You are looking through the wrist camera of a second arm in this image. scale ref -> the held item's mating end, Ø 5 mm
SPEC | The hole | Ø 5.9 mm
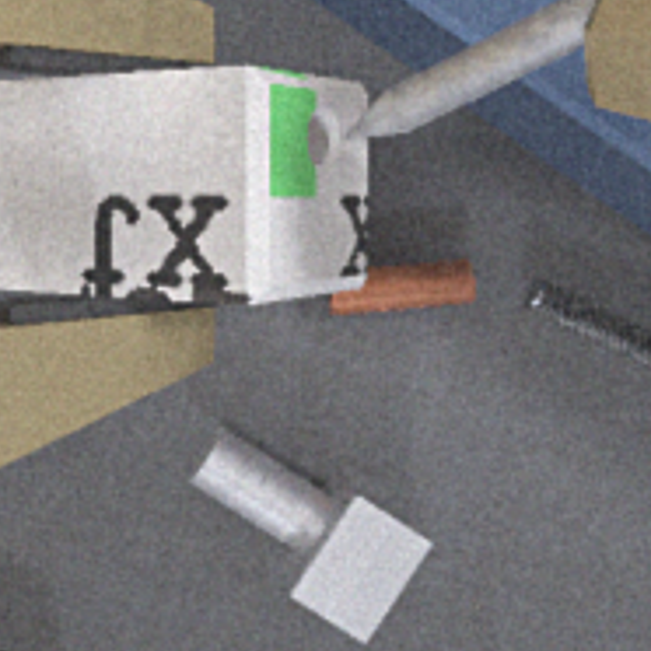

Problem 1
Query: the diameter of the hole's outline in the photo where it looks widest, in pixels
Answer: 51 px

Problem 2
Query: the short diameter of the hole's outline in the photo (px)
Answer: 24 px

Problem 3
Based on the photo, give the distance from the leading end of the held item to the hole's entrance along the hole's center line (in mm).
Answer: 4 mm

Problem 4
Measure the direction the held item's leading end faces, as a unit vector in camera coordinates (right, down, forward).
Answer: [-0.65, 0.34, 0.69]

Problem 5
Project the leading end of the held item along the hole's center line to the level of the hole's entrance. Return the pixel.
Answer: [317, 137]

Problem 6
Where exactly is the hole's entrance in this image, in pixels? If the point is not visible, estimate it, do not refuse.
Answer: [323, 139]

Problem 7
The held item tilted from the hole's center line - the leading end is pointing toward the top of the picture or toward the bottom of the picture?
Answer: down

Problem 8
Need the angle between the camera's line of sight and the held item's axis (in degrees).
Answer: 53°

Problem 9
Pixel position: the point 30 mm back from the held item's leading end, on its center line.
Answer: [572, 22]

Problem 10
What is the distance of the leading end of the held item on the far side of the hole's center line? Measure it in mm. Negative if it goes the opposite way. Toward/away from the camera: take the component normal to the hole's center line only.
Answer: -1

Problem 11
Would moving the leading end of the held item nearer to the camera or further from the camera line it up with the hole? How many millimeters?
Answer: further, 1 mm

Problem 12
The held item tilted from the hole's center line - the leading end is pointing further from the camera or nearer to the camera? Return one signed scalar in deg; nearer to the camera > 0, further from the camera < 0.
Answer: -12

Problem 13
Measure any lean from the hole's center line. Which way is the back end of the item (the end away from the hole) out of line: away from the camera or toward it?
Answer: Toward it

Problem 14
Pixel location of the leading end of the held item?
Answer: [346, 136]

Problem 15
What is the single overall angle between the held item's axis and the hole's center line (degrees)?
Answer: 23°
